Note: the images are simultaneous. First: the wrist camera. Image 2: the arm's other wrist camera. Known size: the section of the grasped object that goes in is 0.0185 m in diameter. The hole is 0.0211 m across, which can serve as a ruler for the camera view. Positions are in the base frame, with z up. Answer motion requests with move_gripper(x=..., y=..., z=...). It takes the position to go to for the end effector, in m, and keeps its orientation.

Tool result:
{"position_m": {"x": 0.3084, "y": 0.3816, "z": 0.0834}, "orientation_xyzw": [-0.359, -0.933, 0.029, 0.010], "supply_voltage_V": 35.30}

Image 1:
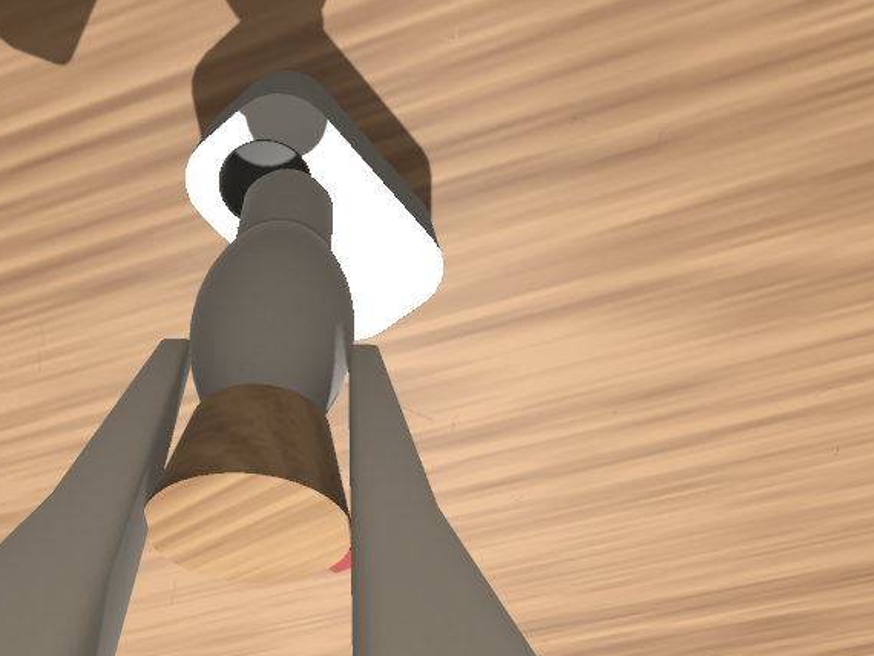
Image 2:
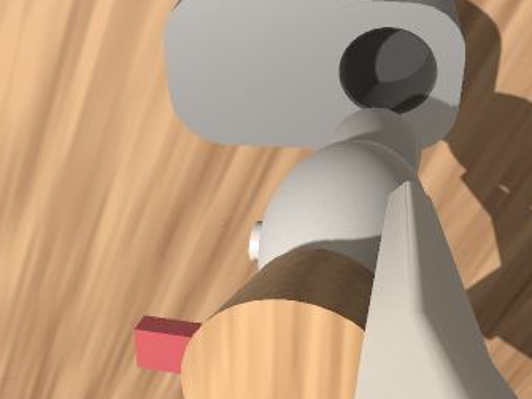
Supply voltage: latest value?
35.30 V

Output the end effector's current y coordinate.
0.3816 m
